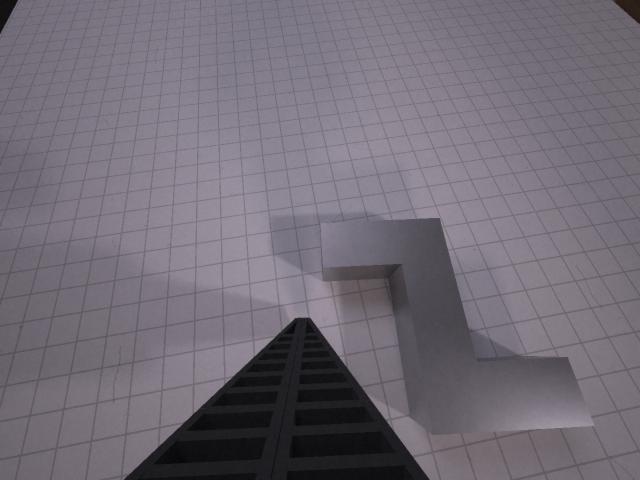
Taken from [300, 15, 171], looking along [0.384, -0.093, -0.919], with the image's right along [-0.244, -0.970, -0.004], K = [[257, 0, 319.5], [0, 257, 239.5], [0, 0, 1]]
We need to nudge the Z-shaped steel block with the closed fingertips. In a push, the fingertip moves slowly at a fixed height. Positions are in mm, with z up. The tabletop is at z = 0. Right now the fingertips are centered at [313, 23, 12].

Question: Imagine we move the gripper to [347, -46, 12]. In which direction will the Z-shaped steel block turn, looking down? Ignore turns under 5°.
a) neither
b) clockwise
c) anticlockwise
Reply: b
